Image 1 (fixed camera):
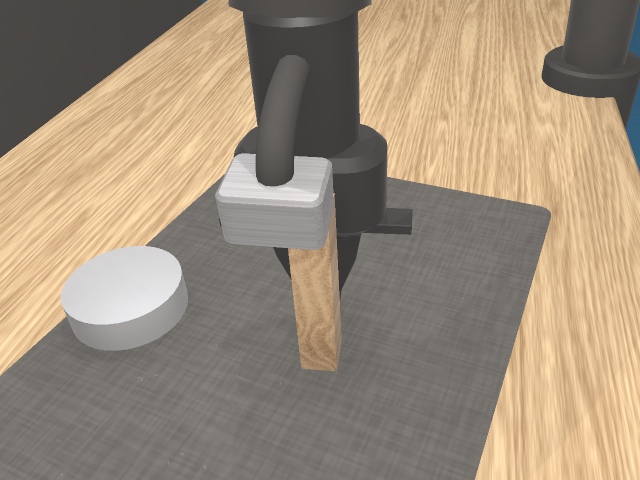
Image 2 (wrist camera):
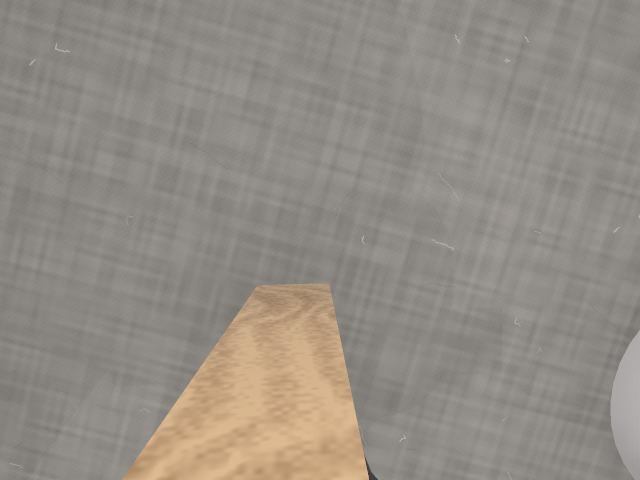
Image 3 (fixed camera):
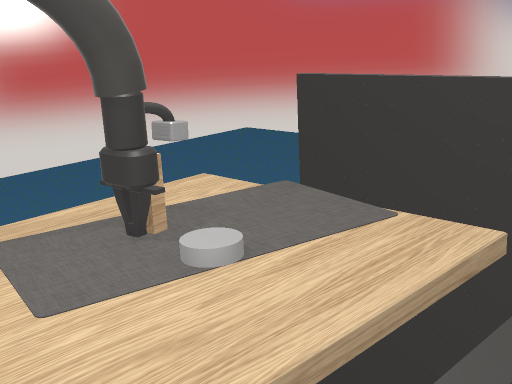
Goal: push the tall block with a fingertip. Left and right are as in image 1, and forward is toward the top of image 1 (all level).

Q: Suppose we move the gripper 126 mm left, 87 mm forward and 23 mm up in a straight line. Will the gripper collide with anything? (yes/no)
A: no
